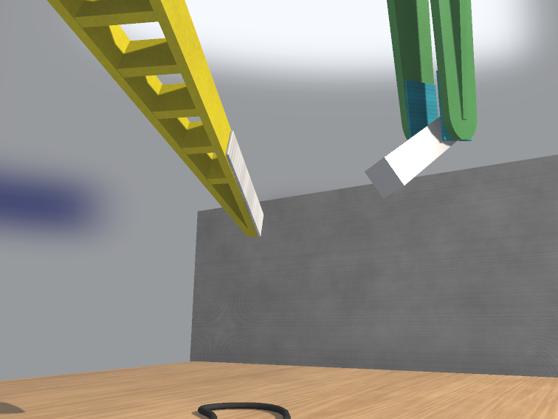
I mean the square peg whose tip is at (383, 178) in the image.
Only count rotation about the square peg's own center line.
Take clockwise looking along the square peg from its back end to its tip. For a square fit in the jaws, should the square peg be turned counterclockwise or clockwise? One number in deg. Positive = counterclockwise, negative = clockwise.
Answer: 20
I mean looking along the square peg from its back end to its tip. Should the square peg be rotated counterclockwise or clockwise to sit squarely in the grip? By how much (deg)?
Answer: 20° counterclockwise
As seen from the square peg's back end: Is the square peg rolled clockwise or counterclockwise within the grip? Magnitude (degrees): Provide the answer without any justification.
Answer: 20° clockwise
